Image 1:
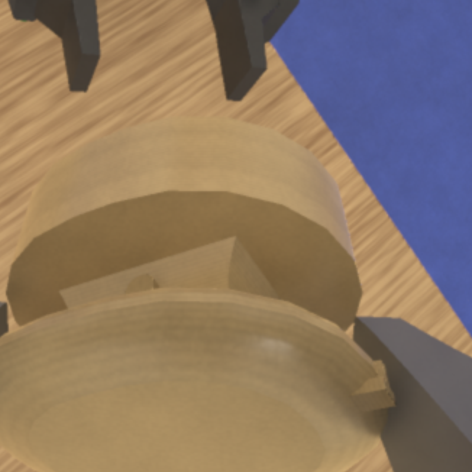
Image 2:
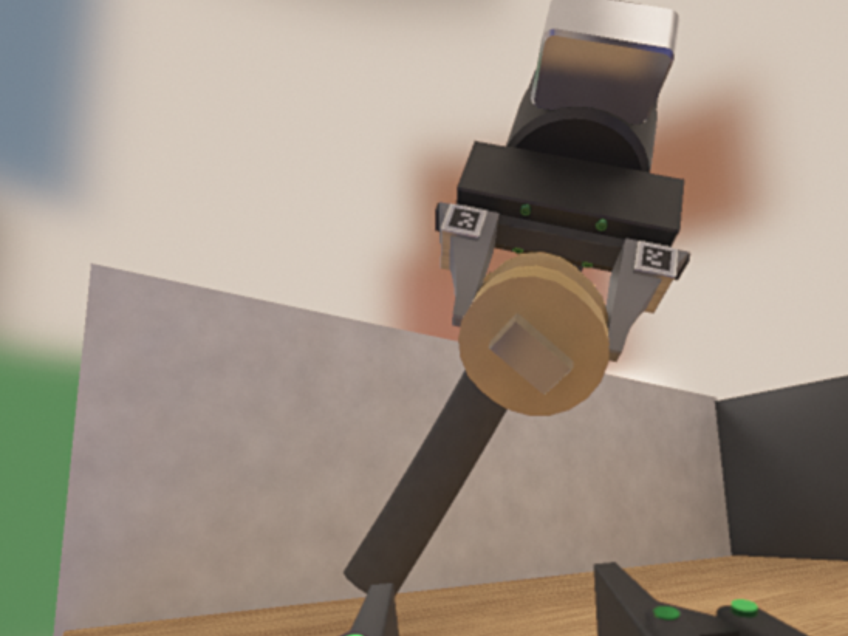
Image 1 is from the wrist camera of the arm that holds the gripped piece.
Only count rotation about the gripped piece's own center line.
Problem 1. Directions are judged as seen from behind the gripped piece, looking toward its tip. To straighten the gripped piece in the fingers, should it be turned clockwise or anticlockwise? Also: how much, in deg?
Clockwise, 29°
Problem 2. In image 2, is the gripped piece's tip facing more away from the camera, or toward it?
Toward
